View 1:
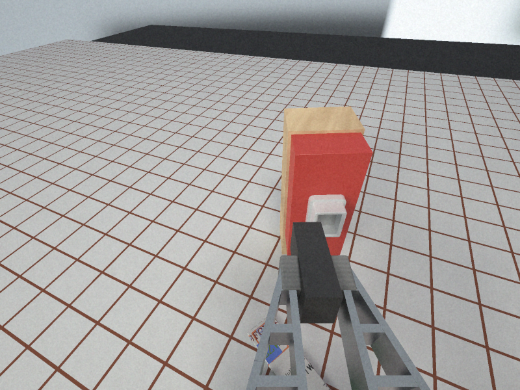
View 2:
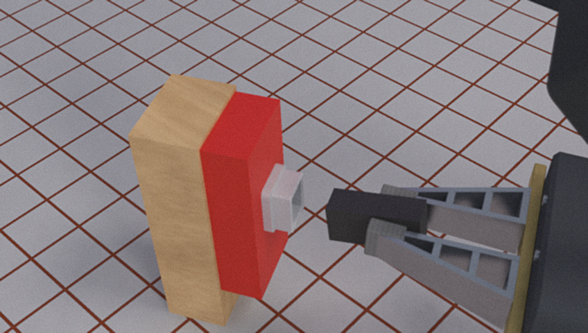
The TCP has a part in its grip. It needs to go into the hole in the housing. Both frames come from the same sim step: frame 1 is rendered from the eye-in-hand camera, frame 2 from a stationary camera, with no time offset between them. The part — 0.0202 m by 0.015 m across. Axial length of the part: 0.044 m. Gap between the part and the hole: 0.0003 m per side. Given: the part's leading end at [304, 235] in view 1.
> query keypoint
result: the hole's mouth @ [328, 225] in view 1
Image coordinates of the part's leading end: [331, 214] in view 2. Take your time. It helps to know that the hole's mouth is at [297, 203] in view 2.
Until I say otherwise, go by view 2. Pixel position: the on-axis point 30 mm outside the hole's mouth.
[354, 215]

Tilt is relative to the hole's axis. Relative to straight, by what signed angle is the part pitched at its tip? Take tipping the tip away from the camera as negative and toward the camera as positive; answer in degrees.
-4°

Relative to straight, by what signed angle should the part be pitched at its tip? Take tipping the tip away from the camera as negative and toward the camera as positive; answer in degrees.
+4°

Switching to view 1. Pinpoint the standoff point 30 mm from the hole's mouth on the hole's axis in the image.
[338, 264]

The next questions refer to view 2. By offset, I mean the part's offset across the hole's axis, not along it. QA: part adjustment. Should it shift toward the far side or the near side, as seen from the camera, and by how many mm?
Far side, 29.5 mm

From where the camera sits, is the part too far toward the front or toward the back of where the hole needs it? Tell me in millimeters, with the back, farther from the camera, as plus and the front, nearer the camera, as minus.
-29.5 mm

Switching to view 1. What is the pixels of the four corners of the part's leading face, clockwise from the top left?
[293, 222], [321, 222], [315, 247], [290, 248]

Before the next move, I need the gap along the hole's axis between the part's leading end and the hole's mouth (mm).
24.4

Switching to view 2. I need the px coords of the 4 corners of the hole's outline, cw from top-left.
[302, 178], [303, 206], [293, 227], [292, 199]

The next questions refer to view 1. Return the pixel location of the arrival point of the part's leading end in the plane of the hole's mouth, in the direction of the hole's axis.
[299, 204]

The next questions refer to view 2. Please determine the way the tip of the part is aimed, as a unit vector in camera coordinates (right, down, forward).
[-0.94, -0.11, 0.32]

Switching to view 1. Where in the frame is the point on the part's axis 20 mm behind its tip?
[310, 264]

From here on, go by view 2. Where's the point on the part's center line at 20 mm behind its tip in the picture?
[372, 219]

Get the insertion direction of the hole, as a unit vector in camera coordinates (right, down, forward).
[-0.95, -0.19, 0.25]

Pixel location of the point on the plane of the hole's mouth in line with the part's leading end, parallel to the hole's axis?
[283, 203]

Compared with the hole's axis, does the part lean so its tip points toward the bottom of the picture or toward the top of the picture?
down

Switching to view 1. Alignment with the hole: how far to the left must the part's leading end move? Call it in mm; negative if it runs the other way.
-14.9

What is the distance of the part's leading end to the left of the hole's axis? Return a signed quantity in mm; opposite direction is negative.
14.9
